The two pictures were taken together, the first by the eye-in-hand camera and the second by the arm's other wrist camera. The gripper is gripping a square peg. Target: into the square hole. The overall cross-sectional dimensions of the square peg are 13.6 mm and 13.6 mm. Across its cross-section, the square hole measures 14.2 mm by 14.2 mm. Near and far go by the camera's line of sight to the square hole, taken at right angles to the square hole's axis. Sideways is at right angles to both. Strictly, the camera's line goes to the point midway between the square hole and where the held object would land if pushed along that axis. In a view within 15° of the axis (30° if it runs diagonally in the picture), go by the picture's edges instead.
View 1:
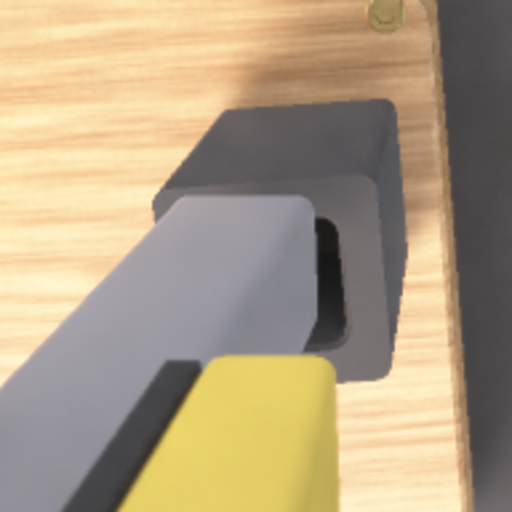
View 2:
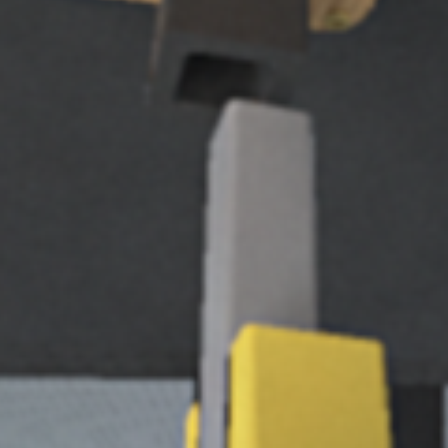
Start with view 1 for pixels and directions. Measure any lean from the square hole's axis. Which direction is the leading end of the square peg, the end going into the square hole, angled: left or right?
right
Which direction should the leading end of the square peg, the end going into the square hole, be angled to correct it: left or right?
left
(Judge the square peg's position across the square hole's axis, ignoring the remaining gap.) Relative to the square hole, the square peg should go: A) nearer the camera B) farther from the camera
B
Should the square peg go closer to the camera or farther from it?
Farther
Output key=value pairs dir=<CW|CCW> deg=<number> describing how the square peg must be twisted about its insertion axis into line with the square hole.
dir=CCW deg=3
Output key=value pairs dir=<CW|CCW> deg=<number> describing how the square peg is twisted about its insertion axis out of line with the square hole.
dir=CW deg=3
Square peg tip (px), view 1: [246, 262]
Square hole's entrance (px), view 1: [274, 286]
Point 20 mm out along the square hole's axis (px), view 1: [235, 381]
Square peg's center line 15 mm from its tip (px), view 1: [201, 330]
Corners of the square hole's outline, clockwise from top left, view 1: [198, 228], [336, 217], [347, 344], [213, 354]
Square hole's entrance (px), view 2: [223, 85]
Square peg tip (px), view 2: [260, 131]
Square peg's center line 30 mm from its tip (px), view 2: [259, 297]
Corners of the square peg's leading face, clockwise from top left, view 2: [230, 97], [315, 114], [287, 163], [208, 149]
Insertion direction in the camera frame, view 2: [0.04, -0.94, 0.34]
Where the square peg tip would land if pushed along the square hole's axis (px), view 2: [262, 90]
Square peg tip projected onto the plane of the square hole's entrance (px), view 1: [262, 229]
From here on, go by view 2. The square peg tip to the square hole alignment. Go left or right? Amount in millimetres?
Left, 6.4 mm
